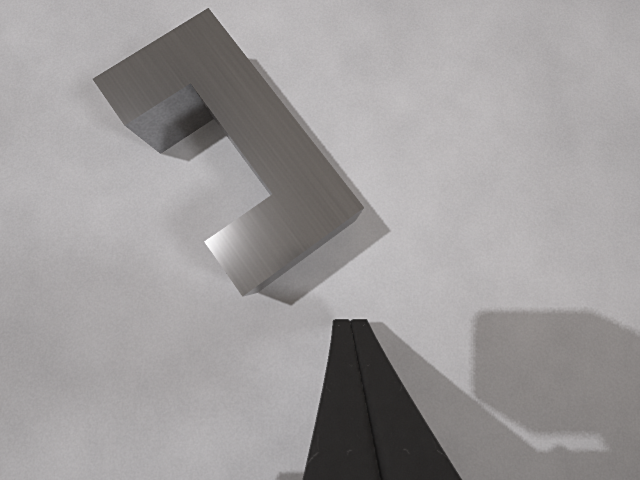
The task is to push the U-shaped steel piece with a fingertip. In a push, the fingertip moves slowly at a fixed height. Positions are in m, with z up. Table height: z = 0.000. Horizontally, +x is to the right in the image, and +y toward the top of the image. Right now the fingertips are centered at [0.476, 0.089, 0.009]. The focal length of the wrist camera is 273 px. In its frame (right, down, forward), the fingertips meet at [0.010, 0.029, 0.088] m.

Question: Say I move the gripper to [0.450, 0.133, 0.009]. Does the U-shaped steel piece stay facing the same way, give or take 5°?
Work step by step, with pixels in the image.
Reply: The push goes from [349, 328] to [272, 194].
In the image, it goes mostly up.
The center of mass is at [243, 148].
The push's line passes through the center of mass.
Pushing up, through the center of mass, slides it with almost no turn.
Answer: Yes.

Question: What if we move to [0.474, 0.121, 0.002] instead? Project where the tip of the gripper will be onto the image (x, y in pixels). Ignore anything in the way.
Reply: [340, 233]

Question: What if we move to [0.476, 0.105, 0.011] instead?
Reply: [349, 278]
